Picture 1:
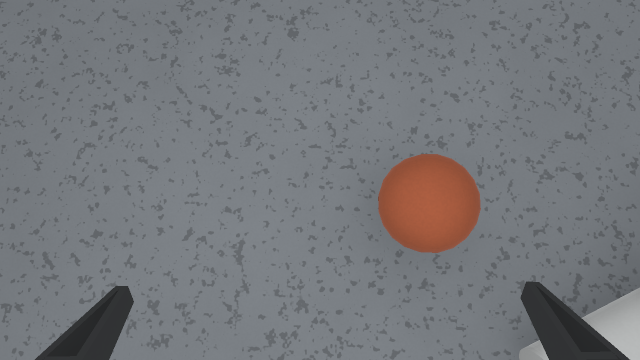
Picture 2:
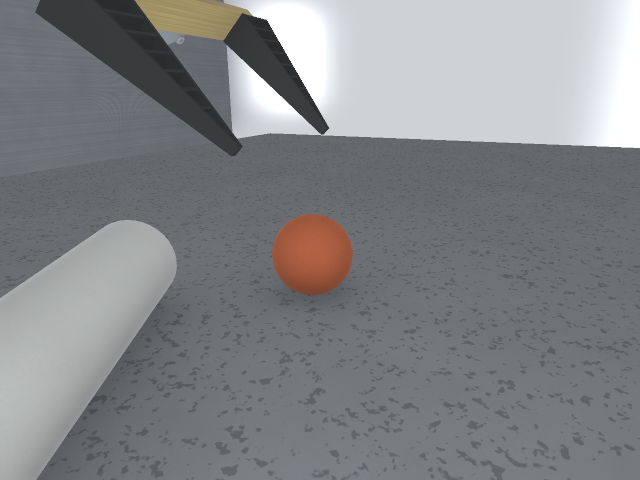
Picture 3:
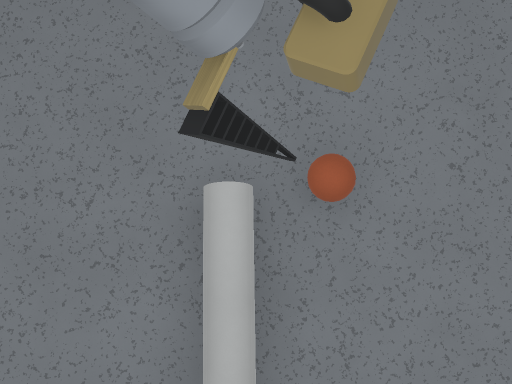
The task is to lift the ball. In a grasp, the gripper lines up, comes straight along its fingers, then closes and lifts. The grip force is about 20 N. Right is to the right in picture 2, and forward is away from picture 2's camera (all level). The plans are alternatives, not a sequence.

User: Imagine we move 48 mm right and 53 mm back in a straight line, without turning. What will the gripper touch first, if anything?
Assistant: Nothing

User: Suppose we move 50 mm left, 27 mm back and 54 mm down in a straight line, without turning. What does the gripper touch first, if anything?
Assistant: The rod

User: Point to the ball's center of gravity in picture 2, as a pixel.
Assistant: [312, 254]

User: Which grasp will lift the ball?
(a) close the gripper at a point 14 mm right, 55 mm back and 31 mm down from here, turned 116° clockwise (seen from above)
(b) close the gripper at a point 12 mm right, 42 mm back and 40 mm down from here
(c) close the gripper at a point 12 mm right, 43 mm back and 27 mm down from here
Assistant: (b)

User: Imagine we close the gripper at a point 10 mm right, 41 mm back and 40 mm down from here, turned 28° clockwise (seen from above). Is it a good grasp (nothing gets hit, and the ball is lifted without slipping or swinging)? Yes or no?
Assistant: Yes

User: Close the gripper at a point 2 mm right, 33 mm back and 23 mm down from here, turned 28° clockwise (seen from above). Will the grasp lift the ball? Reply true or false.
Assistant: false
